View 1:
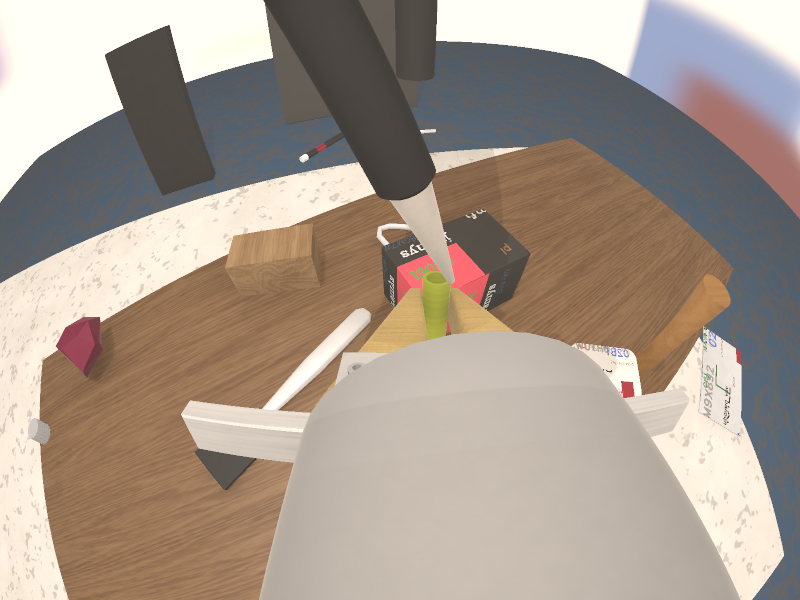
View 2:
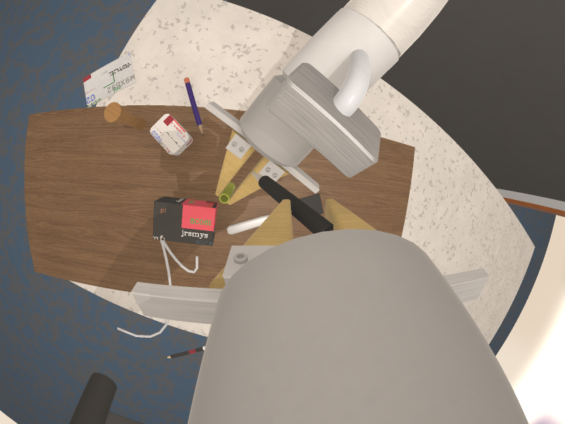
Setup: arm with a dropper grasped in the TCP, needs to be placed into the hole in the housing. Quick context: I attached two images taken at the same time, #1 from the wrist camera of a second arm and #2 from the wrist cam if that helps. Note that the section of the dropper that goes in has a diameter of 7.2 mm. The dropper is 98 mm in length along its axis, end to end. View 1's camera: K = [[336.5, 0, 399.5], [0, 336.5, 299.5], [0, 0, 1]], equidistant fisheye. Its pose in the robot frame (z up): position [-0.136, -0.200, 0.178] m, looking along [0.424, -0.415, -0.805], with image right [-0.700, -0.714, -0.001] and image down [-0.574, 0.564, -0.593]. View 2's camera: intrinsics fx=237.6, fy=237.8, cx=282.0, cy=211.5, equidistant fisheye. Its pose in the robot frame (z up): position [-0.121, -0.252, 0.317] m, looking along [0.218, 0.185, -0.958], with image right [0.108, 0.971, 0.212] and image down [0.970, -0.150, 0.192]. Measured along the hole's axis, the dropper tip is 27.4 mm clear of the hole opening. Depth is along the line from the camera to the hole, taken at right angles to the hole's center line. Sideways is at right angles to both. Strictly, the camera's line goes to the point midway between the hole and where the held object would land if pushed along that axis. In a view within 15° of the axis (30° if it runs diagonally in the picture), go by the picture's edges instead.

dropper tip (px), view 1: (451, 280)
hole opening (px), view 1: (437, 278)
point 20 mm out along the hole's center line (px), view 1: (440, 225)
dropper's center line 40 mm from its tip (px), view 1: (358, 84)
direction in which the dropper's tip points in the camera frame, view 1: [0.38, 0.58, 0.72]
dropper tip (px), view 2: (252, 172)
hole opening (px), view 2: (224, 198)
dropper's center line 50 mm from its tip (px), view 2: (281, 195)
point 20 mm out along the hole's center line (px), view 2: (219, 207)
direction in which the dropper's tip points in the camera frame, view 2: [-0.46, -0.43, 0.78]
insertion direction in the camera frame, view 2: [0.00, -0.44, 0.90]
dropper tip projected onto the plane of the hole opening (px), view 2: (256, 163)
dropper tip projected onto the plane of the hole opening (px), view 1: (440, 377)

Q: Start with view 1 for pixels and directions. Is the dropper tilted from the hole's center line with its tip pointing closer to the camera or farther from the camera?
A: farther

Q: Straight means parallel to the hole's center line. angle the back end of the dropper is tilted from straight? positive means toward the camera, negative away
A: +20°

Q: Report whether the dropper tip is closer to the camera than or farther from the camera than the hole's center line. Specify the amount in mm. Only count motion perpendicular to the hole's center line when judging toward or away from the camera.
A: closer, 47.3 mm

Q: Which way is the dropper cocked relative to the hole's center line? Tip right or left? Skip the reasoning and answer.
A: right

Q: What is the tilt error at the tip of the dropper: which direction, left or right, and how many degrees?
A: Right, 20°

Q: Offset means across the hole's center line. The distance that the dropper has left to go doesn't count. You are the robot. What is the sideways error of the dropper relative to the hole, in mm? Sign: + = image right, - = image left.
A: +3.6 mm
